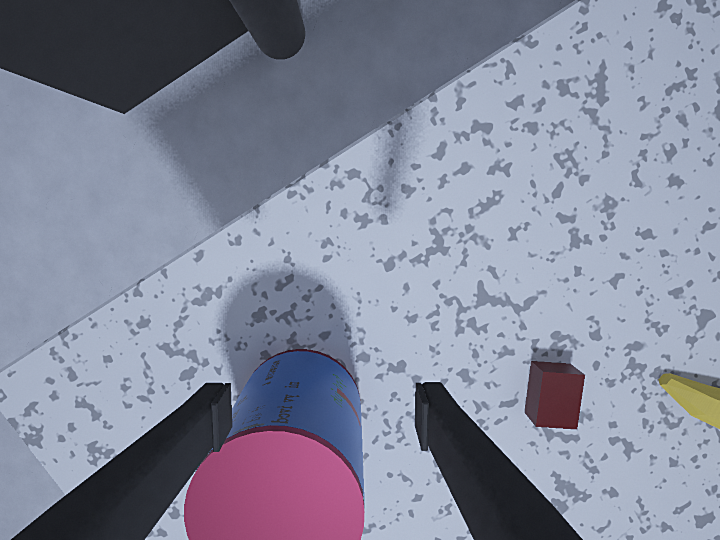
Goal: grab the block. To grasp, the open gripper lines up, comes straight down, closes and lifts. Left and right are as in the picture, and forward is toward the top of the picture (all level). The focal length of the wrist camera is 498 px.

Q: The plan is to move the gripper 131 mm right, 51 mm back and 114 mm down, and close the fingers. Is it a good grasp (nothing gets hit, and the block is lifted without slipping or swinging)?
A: No

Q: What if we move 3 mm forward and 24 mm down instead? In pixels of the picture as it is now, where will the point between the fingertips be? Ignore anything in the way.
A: (327, 371)

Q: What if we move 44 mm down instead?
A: (329, 362)

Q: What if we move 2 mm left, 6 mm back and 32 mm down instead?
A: (324, 385)

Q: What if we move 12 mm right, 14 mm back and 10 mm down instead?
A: (357, 430)

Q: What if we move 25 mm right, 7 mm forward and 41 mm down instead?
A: (388, 349)

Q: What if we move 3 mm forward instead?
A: (323, 396)

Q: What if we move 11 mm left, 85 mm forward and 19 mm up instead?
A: (275, 140)
